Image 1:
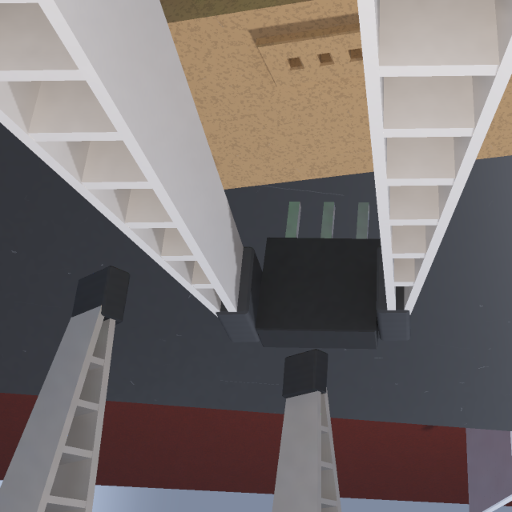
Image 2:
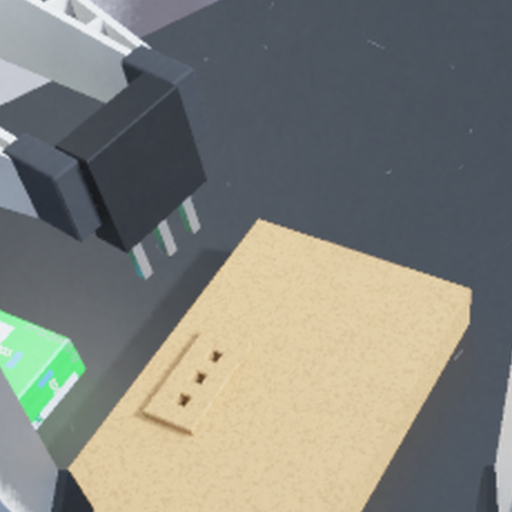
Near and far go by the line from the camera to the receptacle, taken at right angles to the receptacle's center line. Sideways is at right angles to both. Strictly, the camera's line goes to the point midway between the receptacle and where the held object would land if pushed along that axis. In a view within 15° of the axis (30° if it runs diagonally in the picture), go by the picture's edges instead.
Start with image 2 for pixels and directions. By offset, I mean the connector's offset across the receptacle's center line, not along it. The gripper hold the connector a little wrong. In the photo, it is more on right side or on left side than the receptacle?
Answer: Right side

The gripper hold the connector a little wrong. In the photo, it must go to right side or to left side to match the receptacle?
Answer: Left side

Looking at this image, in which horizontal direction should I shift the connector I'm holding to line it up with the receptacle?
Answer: To the left.

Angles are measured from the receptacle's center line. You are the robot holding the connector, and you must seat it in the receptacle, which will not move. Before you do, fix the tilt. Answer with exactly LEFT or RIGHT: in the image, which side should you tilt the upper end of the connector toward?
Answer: RIGHT

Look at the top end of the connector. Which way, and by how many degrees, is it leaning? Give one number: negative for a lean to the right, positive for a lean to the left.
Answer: +2°

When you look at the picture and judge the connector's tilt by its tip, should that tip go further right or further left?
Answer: The tip should go further left.

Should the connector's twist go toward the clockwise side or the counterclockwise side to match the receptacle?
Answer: counterclockwise
